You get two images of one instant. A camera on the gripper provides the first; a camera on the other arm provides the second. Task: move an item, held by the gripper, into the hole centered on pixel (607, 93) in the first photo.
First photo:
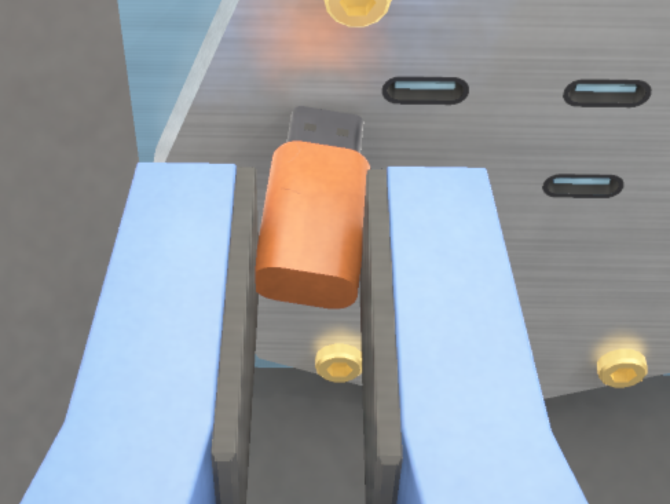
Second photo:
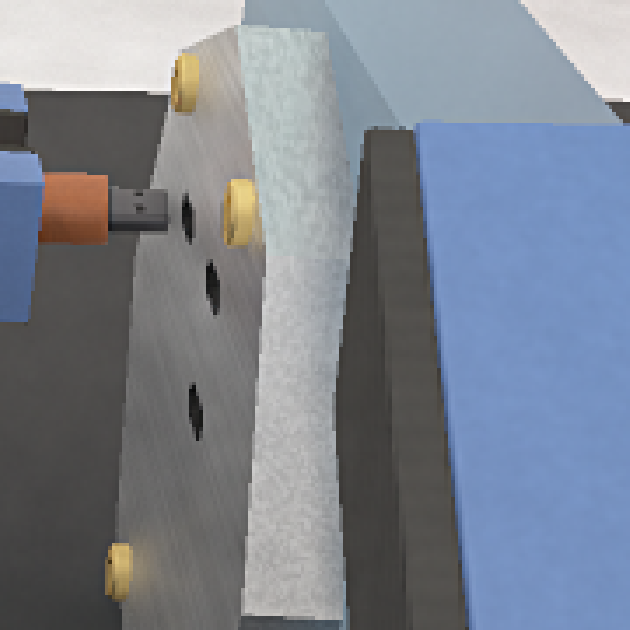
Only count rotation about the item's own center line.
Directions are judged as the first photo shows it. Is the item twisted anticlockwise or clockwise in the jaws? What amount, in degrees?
clockwise, 6°

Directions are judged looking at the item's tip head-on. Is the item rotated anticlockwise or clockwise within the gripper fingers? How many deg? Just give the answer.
anticlockwise, 6°

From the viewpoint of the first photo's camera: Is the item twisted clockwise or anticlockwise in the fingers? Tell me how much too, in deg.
clockwise, 6°

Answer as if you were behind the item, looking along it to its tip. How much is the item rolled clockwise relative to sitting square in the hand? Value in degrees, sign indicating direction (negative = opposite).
6
